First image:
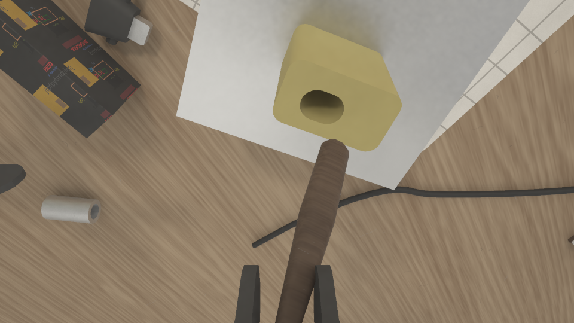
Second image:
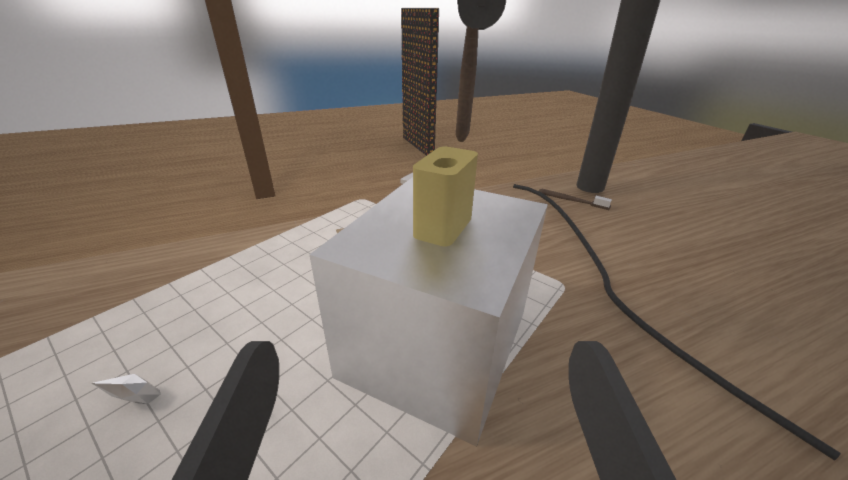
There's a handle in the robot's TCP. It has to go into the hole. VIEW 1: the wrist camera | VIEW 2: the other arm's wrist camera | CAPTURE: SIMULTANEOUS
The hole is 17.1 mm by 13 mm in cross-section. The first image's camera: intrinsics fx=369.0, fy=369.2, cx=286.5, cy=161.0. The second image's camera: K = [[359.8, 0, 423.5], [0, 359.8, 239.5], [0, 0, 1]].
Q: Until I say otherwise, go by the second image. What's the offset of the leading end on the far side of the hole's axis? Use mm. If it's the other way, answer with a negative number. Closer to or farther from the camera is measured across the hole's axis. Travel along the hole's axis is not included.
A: +5.6
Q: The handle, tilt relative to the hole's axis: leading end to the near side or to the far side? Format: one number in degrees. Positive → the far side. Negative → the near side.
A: +11
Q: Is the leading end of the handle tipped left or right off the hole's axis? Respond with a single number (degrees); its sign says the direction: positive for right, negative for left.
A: -1
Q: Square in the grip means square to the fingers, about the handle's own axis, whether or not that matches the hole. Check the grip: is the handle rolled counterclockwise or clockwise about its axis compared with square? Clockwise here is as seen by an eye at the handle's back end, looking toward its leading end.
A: Clockwise
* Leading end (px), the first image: (336, 144)
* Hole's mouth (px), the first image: (321, 107)
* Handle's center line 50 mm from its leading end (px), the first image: (308, 247)
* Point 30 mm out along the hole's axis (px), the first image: (323, 151)
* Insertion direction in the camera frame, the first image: [0.06, -0.58, 0.81]
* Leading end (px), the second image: (461, 139)
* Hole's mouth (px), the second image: (445, 162)
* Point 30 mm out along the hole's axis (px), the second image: (448, 109)
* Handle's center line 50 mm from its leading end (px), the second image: (470, 45)
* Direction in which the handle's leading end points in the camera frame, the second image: [-0.02, 0.73, 0.69]
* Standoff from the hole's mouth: 12.4 mm
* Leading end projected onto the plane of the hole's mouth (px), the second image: (460, 160)
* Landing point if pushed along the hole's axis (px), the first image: (334, 127)
